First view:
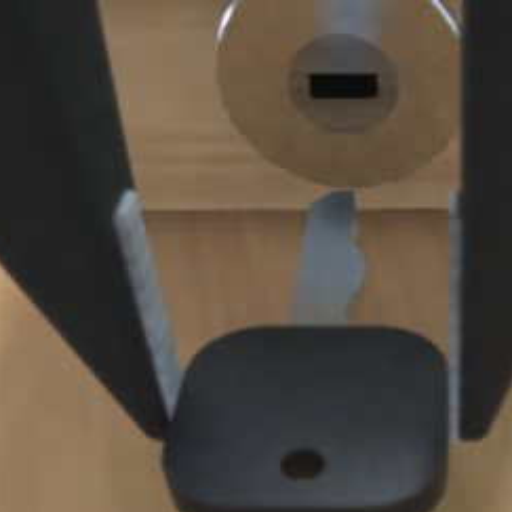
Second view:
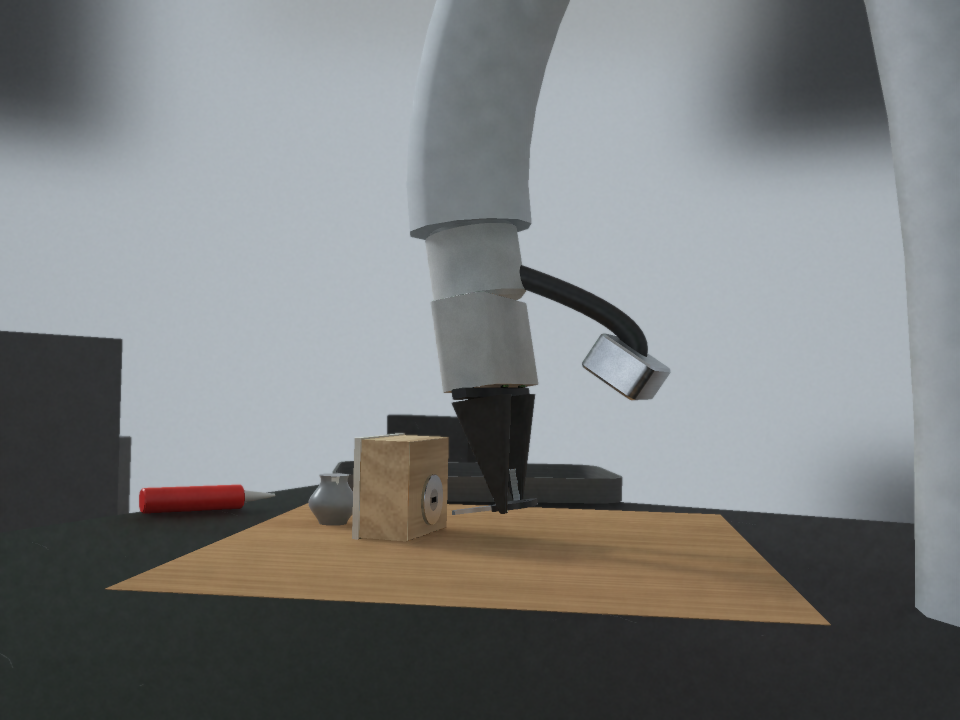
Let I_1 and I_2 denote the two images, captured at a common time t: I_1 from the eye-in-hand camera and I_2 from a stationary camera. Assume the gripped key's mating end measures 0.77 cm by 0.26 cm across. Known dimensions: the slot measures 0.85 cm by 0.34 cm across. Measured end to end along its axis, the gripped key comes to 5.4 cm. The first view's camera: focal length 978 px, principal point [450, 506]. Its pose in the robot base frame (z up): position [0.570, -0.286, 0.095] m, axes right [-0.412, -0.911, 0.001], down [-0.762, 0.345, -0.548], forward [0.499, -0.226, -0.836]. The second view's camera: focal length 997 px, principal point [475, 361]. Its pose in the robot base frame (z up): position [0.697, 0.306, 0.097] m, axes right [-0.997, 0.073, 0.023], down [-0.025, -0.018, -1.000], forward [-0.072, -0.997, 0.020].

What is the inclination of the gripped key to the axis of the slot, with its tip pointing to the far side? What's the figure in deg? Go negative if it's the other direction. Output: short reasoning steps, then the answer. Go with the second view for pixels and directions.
Tip at [452, 512]
50 mm back along its center line: [528, 503]
If it were straight, that would be at [529, 518]
The difference has a component of 0.7 px to the near side
At about 0.47 px/mm, that's 0.7 / 0.47 = 1.5 mm
Its tail end leans asin(1.5 / 50) = 2° that way, so its tip points to the far side
So: 2
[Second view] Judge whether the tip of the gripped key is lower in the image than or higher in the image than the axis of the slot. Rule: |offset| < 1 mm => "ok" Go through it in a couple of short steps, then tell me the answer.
Tip at [452, 512], slot at [434, 499]
Gap along the axis ≈ 12.6 mm
Pushed straight in, it lands at [433, 511]
Its miss has a component of 11.4 px toward the bottom of the picture
Scale that way ≈ 1.62 px/mm
Offset = 11.4 / 1.62 = 7.0 mm
So: lower
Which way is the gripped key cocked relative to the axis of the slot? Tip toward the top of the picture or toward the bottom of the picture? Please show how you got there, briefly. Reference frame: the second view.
Tip at [452, 512]
50 mm back along its center line: [528, 503]
If it were straight, that would be at [529, 518]
The difference has a component of 14.6 px toward the top of the picture
At about 1.67 px/mm, that's 14.6 / 1.67 = 8.7 mm
Its tail end leans asin(8.7 / 50) = 10° that way, so its tip points toward the bottom of the picture
So: down
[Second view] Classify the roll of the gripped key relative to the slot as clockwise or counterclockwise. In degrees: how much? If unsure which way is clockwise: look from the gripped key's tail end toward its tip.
0 degrees
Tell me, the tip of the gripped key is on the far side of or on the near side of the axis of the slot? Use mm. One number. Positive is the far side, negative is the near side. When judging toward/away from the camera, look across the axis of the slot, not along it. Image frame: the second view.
1.2
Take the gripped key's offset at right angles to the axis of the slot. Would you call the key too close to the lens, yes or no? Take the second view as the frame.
No
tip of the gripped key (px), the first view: [345, 200]
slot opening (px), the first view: [343, 86]
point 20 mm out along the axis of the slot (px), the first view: [334, 192]
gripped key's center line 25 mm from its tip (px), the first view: [327, 321]
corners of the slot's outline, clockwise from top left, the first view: [307, 73], [377, 73], [378, 98], [310, 98]
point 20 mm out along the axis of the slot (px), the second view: [464, 501]
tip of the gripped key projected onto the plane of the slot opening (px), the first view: [350, 136]
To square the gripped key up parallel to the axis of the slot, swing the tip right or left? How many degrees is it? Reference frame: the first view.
2 degrees left
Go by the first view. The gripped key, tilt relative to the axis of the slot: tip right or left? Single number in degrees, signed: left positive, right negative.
-2
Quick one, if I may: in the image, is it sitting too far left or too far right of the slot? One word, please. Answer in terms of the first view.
right
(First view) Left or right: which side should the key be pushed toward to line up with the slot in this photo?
left
